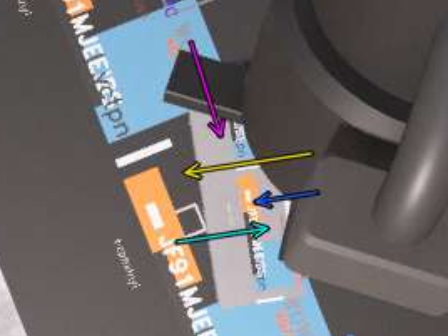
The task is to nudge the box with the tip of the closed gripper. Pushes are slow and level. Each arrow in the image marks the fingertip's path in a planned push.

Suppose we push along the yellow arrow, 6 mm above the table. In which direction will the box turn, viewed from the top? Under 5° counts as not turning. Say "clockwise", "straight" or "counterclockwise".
counterclockwise
